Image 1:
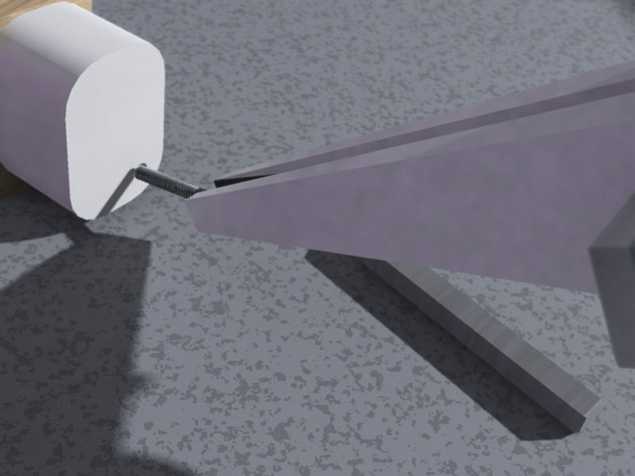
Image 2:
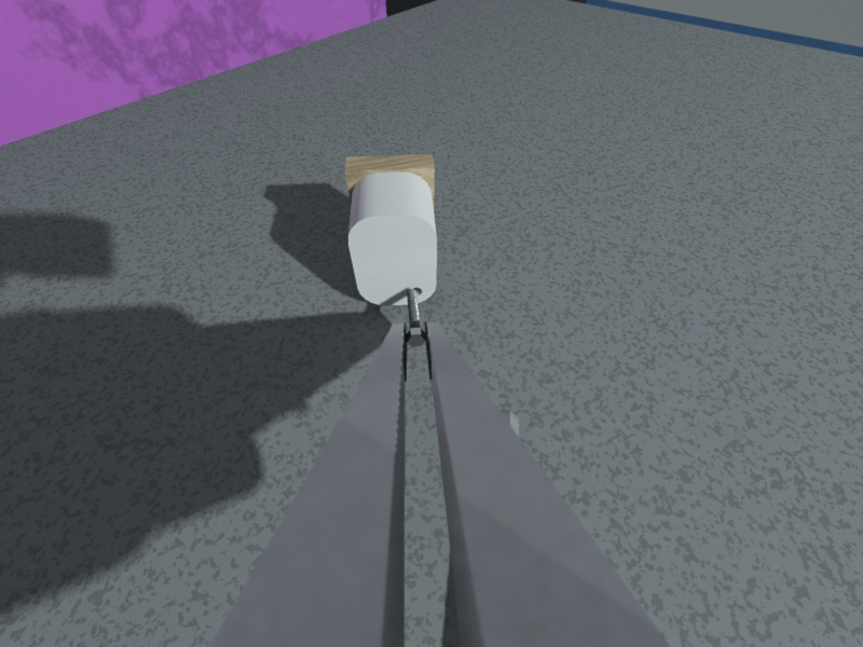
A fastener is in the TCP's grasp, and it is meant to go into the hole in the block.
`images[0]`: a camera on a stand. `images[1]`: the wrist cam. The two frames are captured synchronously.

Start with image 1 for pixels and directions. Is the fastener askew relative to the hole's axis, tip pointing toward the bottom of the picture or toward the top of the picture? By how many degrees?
Down, 8°
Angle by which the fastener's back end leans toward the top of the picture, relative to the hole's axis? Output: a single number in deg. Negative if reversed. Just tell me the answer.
+8
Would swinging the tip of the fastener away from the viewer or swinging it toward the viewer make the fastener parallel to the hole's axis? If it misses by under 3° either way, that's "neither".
Toward
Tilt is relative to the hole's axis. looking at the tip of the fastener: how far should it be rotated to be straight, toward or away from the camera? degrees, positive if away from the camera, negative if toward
-5°
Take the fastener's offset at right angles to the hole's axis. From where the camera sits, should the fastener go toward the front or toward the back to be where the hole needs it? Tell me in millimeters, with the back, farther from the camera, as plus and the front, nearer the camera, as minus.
+3 mm
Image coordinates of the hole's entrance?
(140, 171)
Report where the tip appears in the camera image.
(138, 171)
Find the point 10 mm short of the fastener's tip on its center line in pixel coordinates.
(167, 183)
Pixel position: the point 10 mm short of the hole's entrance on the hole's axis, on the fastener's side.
(168, 187)
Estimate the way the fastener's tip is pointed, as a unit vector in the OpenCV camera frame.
[-0.83, -0.32, 0.46]
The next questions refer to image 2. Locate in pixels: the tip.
(411, 291)
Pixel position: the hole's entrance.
(416, 291)
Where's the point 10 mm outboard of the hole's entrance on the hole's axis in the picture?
(417, 309)
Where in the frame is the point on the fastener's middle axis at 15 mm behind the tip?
(413, 315)
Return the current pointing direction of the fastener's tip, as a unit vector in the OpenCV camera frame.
[-0.10, -0.67, 0.73]
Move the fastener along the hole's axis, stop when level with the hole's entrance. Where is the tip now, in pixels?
(411, 289)
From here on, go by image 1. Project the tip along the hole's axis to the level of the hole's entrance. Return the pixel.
(134, 169)
